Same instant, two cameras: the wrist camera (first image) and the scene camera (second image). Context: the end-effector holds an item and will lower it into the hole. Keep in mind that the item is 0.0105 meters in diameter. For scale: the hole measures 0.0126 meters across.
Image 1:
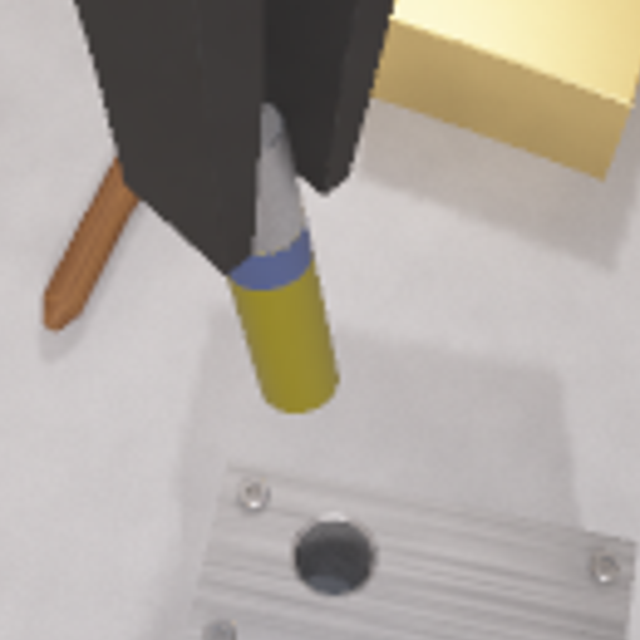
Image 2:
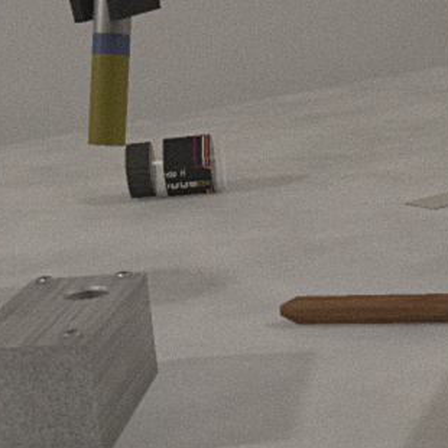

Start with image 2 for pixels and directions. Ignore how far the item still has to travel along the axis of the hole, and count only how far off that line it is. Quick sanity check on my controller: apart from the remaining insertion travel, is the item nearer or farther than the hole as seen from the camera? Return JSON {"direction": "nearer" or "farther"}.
{"direction": "farther"}

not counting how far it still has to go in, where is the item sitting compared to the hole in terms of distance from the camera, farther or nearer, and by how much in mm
farther, 5.7 mm

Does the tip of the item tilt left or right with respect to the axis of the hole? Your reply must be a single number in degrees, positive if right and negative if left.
-10

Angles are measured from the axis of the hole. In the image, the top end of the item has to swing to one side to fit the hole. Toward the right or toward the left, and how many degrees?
Toward the left, 10°

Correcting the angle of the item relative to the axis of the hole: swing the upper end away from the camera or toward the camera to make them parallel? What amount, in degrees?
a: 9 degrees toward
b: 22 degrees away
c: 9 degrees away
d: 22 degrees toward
a

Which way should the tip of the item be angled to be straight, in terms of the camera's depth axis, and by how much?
Away from the camera, 9°

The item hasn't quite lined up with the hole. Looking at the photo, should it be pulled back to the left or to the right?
It should be pulled back to the left.

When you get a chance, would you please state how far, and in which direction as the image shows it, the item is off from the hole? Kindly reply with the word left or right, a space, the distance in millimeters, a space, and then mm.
right 10.7 mm

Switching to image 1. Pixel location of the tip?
(299, 382)

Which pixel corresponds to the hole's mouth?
(334, 555)

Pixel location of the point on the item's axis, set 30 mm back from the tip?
(258, 221)

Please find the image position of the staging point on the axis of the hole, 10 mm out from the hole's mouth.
(338, 534)

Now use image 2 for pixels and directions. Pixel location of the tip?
(106, 145)

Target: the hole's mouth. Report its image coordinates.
(87, 292)

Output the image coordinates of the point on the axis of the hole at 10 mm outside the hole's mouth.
(82, 258)

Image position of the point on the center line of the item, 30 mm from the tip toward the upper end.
(111, 35)

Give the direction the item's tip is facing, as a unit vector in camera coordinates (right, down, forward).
[-0.05, 0.99, 0.13]

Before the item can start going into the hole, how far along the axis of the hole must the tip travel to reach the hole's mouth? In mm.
39.5 mm

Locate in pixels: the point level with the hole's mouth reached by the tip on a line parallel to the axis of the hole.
(123, 283)

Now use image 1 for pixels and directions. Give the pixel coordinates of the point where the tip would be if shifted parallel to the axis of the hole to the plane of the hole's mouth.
(294, 495)
